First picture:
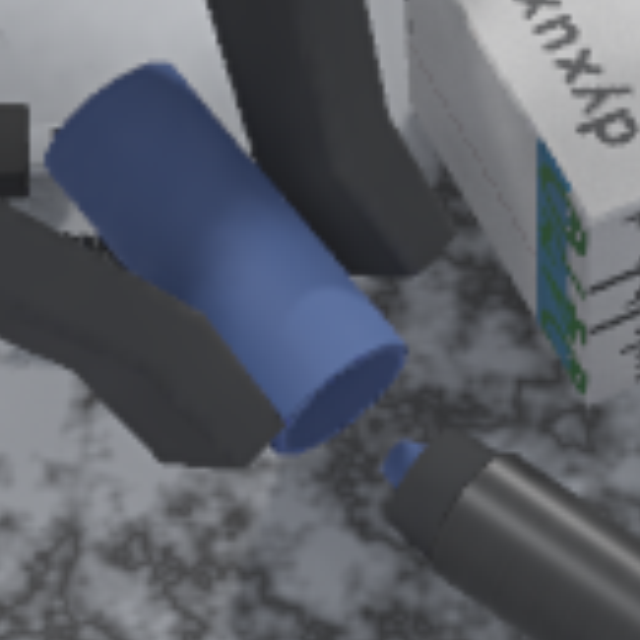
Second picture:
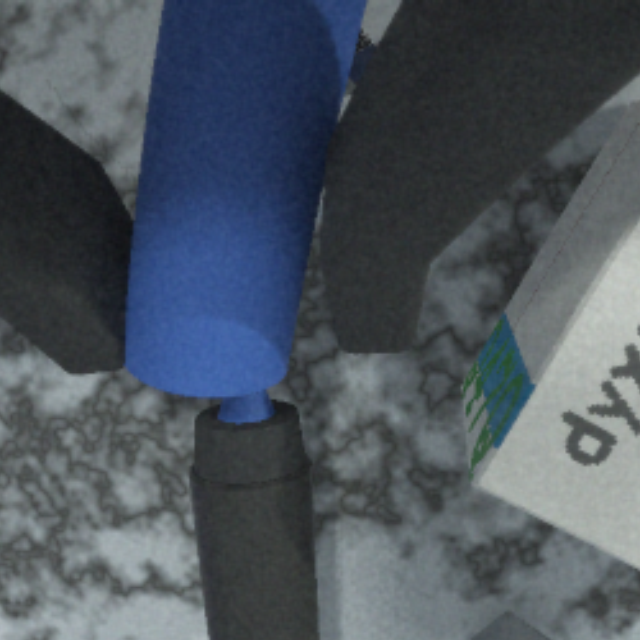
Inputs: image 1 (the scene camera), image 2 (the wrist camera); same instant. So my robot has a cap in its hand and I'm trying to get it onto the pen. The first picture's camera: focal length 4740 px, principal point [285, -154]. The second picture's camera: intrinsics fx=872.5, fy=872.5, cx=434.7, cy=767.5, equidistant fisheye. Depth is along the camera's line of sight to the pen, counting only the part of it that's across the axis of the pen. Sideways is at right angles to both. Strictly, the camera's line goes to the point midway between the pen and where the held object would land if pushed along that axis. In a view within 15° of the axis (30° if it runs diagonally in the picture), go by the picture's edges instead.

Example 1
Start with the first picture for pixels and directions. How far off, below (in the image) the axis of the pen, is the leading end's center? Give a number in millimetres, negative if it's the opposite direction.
-1.9

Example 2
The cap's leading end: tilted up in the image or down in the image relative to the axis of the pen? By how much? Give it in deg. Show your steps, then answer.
Leading end at [342, 400]
30 mm back along its center line: [194, 219]
If it were straight, that would be at [156, 270]
The difference has a component of 63.4 px up in the image
At about 8.13 px/mm, that's 63.4 / 8.13 = 7.8 mm
Its rear end leans asin(7.8 / 30) = 15° that way, so its leading end points down in the image
=> down, 15°

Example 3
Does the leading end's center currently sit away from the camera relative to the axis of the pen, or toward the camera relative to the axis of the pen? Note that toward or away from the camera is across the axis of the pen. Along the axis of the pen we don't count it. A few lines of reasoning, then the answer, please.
The first picture: leading end at [342, 400], pen at [394, 456]
The second picture: leading end at [205, 360], pen at [244, 380]
Let g be the gap along the axis, d the offset away from the first picture's camera, and s the offset downward in the first picture
s ≈ -1.9 mm
In the first picture it looks 9.0 mm out along the axis: 0.94 g - 0.34 d = 9.0
In the second picture it looks -4.7 mm across the axis (right is positive): 0.59 d - 0.81 s = -4.7
Solving: g = 5.7 mm, d = -10.6 mm
=> toward
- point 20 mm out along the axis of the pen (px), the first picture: [270, 369]
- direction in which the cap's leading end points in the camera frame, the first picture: [0.61, 0.70, -0.38]
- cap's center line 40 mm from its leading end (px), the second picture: [256, 42]
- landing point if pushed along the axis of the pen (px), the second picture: [209, 403]
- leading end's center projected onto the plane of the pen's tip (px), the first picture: [379, 426]

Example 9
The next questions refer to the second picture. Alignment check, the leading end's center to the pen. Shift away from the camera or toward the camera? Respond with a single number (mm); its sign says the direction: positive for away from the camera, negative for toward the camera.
9.6

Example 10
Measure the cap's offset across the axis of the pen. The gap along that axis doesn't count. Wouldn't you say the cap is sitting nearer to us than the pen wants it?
Yes
